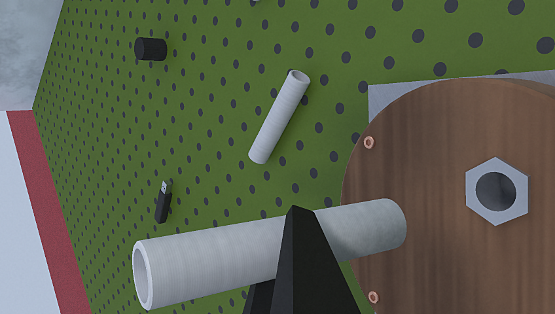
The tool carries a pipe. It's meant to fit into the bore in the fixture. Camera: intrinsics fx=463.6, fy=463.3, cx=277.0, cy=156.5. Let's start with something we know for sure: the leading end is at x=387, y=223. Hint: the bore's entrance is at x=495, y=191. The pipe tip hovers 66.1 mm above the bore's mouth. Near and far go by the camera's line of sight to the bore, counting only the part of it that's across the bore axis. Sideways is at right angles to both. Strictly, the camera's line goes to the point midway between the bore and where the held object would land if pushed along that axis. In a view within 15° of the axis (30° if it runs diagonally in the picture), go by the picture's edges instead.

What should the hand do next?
Tilt the pipe's back end 6° toward the bottom of the picture and 9° to the near side, pivoting on its leading end. Shift the pipe 2.2 mm toward the bottom of the picture and 4.0 mm to the near side. Then guide it straight in.
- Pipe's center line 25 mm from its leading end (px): x=322, y=237
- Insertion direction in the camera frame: [0.74, -0.11, 0.66]
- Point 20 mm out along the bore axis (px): x=471, y=200
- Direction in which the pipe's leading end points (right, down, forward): [0.86, -0.08, 0.51]
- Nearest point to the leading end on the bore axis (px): x=400, y=226
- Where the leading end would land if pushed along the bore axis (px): x=483, y=189
